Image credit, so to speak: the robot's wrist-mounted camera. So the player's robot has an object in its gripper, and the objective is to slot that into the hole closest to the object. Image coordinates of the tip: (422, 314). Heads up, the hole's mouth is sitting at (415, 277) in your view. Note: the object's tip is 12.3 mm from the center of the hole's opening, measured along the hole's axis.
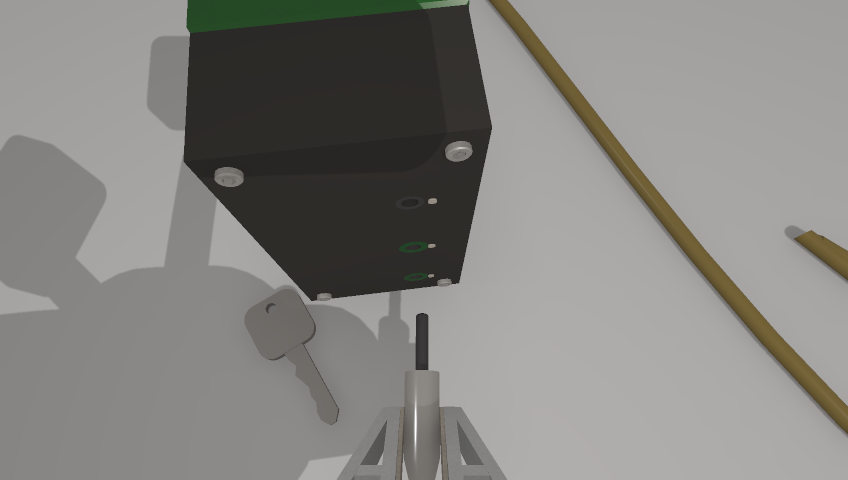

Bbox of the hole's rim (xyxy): [409, 274, 422, 279]
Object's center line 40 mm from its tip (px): (421, 451)
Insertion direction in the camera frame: [-0.12, -0.93, 0.34]
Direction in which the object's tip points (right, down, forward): [0.00, -0.93, 0.37]
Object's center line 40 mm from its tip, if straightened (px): (438, 449)
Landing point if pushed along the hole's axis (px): (417, 277)
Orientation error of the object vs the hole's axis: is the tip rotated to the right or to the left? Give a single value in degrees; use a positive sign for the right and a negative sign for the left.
7.0
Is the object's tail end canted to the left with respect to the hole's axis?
Yes
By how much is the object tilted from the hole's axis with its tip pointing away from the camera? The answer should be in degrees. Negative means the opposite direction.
2.0
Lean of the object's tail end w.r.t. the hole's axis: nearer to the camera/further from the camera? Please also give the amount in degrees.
Nearer, 2.0 degrees
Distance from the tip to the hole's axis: 0.7 mm
